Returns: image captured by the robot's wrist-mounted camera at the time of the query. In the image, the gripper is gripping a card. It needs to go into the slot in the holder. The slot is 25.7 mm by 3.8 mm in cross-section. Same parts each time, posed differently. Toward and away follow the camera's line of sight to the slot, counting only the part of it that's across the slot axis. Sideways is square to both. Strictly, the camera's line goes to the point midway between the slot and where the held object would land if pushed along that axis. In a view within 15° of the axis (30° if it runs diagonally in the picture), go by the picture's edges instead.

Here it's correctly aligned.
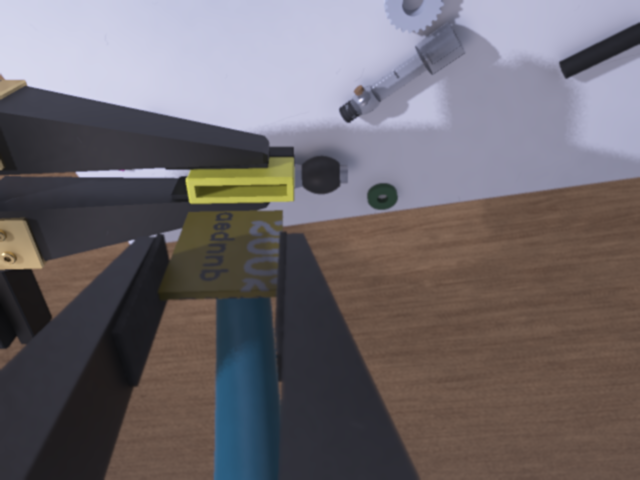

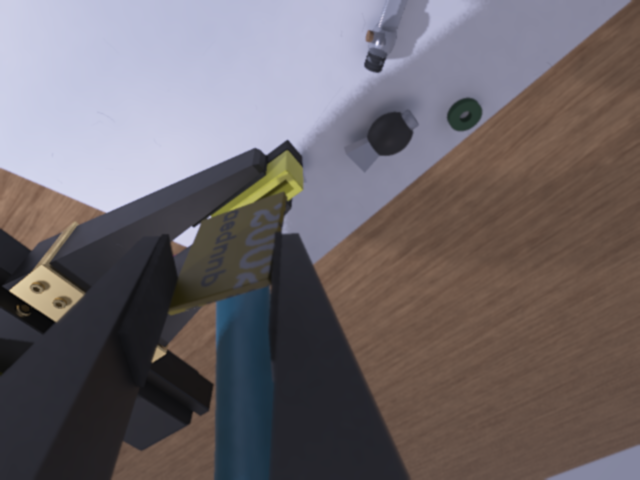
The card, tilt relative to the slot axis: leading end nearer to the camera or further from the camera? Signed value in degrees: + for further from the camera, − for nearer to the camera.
-5

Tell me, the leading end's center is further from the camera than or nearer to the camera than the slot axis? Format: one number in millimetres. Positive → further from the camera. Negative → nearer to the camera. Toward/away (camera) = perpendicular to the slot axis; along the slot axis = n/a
-6

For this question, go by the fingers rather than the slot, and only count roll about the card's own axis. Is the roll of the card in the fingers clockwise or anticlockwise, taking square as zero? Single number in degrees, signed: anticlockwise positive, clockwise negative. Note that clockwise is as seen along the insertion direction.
24
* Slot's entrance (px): (254, 208)
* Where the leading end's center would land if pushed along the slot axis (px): (247, 188)

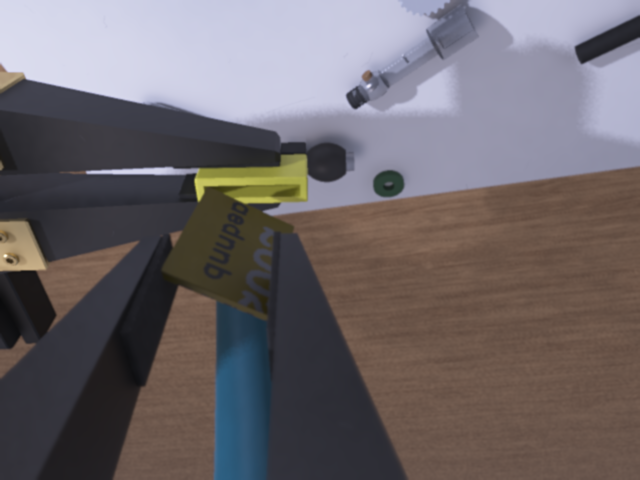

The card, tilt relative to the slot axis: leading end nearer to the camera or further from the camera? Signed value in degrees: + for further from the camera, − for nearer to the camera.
-3

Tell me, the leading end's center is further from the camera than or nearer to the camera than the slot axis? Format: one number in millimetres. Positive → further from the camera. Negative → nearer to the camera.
1

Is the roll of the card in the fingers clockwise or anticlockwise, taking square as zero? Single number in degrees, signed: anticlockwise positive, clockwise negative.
-26
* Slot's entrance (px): (252, 191)
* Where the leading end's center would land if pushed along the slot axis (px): (252, 193)

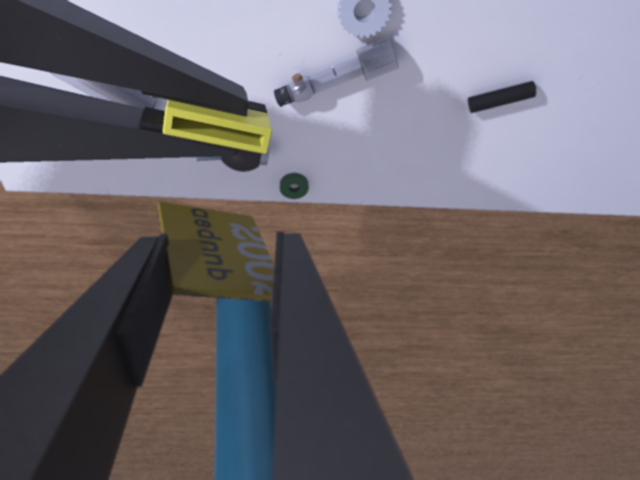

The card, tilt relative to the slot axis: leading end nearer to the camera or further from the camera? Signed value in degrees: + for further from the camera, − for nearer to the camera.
-1

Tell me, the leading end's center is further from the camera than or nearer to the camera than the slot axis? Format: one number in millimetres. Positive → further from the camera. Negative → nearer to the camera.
12

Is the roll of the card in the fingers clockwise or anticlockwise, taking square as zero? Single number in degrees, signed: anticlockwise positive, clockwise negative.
-23
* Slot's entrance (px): (218, 132)
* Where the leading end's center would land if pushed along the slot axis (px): (208, 168)

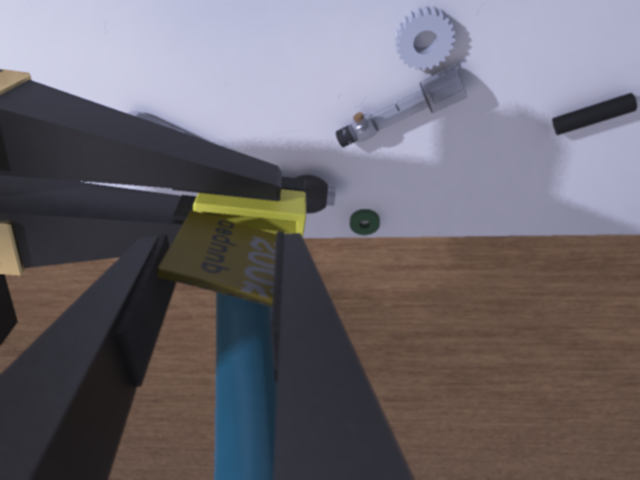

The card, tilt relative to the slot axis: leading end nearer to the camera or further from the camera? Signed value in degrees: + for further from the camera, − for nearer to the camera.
9

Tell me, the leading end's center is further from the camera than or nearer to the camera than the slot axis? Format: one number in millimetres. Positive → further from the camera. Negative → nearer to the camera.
0

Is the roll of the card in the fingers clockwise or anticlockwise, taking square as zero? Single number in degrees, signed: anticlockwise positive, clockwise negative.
-19
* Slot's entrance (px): (249, 222)
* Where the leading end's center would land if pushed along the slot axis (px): (237, 218)

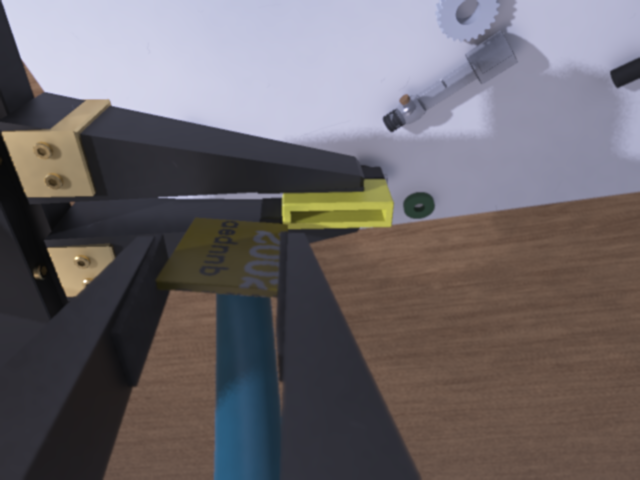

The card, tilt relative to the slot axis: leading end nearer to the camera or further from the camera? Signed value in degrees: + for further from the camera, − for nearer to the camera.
8

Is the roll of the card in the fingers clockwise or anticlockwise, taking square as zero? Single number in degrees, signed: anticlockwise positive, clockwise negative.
-5
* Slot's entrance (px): (338, 216)
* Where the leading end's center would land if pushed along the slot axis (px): (243, 218)

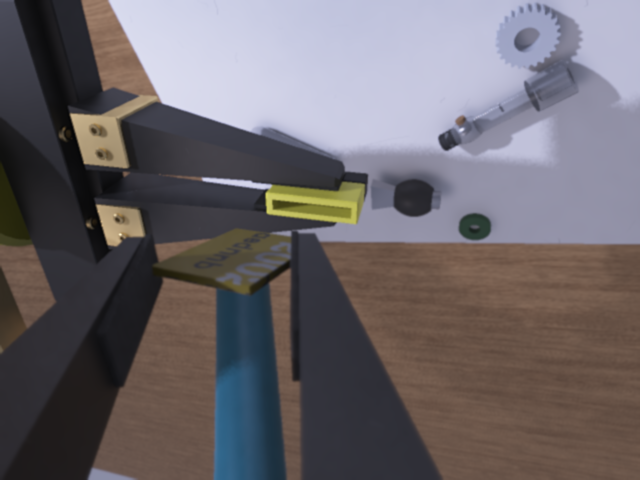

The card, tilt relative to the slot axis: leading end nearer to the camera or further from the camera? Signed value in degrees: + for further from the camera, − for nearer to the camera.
8

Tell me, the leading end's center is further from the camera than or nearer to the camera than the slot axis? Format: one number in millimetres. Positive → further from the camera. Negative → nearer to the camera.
-4

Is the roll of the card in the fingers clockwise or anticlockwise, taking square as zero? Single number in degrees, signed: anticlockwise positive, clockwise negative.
-2
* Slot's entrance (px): (311, 208)
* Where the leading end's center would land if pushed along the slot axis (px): (303, 190)

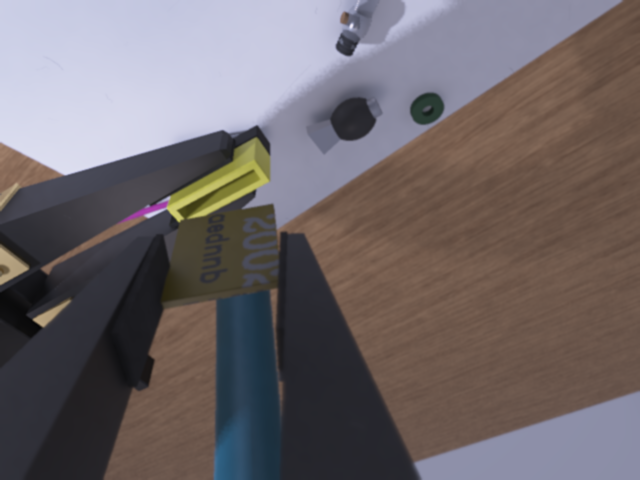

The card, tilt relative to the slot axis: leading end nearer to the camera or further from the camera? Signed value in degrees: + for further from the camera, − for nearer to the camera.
5

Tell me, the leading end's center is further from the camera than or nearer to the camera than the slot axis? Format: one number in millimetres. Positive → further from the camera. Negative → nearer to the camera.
-2

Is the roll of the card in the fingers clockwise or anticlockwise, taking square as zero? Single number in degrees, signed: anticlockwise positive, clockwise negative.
8
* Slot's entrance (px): (218, 195)
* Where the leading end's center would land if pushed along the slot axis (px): (230, 191)
